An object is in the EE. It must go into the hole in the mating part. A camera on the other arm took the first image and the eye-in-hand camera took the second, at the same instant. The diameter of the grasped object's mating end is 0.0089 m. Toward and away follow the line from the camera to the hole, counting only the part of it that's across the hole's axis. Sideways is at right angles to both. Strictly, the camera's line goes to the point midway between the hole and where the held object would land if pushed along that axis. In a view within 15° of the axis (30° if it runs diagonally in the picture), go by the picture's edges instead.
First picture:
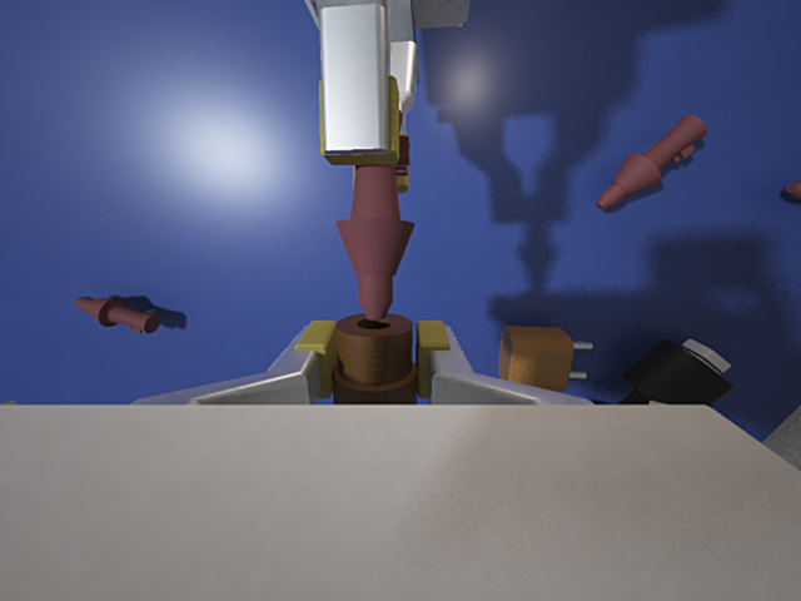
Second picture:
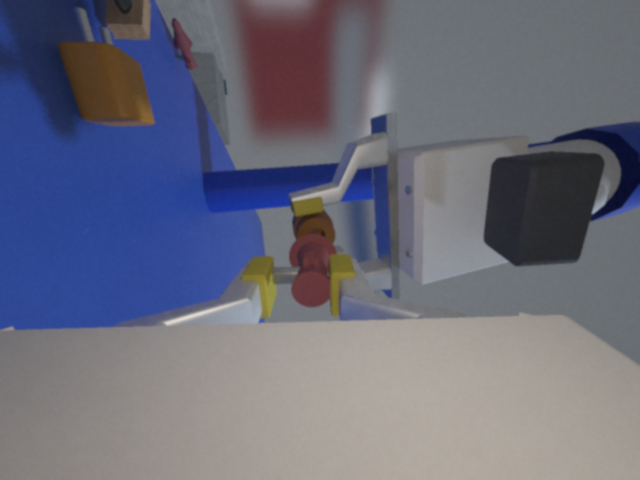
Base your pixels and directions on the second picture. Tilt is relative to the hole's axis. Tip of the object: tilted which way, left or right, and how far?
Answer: 7.5° to the right
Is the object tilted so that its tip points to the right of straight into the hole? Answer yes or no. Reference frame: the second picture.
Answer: yes
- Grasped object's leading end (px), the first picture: [375, 318]
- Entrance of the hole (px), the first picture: [374, 323]
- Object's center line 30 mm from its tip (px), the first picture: [375, 198]
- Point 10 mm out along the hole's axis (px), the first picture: [374, 284]
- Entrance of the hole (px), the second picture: [316, 236]
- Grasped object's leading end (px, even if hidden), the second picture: [313, 237]
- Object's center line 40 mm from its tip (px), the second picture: [312, 275]
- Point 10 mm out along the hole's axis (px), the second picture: [319, 243]
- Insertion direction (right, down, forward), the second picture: [-0.14, -0.33, 0.93]
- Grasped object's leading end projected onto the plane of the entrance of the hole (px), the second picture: [313, 236]
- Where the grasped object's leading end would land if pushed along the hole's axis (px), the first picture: [375, 321]
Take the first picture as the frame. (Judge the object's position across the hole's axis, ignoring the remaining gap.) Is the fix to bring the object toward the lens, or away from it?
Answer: Toward the lens, 1.6 mm.
